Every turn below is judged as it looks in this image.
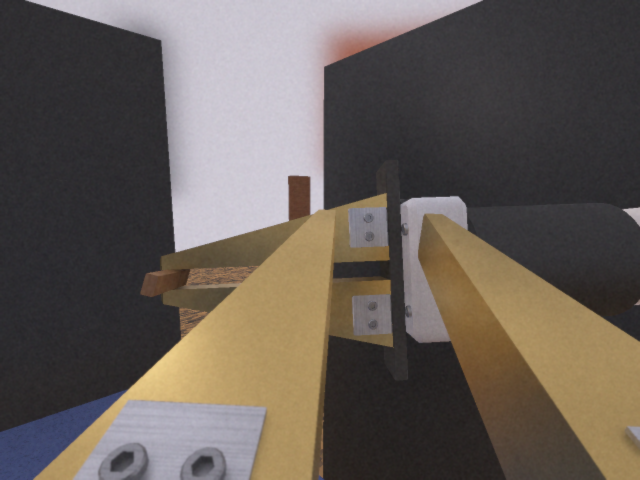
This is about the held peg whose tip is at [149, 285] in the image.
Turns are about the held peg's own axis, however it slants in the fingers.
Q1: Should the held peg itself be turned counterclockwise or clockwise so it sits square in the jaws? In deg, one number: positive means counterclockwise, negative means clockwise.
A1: 18
